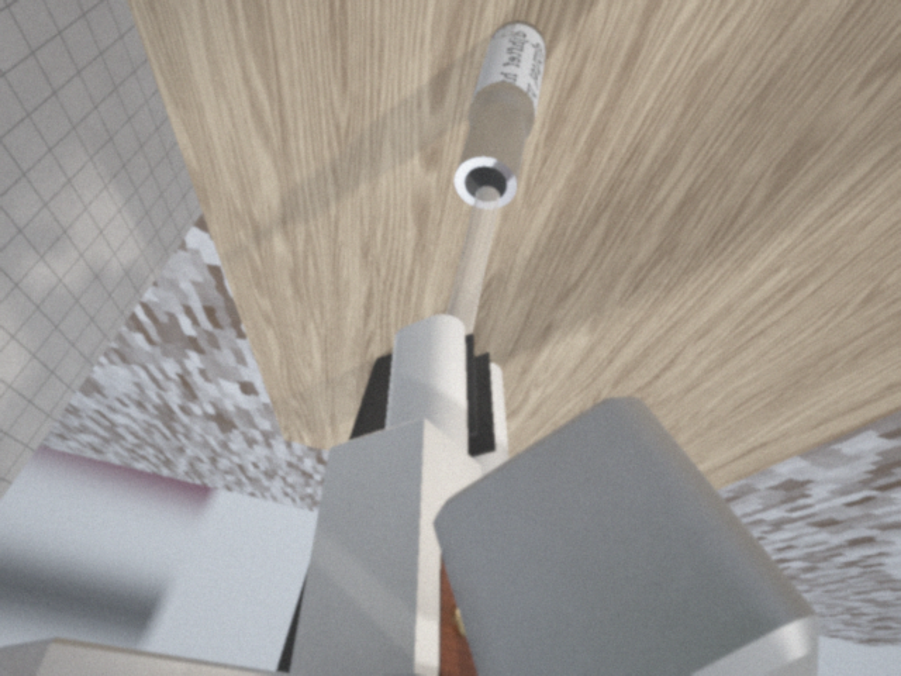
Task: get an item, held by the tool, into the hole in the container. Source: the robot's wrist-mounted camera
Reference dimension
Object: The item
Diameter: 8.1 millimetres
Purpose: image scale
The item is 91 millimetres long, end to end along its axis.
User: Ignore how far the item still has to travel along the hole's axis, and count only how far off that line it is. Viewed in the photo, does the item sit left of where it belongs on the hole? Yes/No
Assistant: No
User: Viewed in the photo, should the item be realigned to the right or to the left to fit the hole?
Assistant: Left
